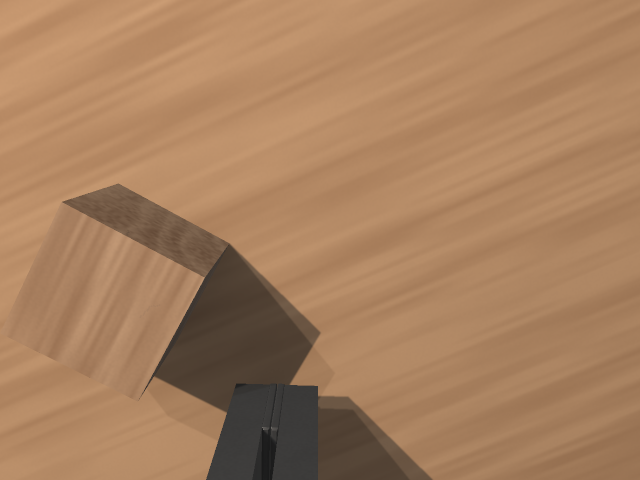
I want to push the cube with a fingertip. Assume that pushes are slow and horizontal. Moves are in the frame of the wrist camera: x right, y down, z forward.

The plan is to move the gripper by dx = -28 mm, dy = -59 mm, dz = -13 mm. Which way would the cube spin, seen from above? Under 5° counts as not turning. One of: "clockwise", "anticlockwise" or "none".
anticlockwise

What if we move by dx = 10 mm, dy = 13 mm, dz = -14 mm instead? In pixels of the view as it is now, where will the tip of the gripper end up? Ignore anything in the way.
(310, 471)
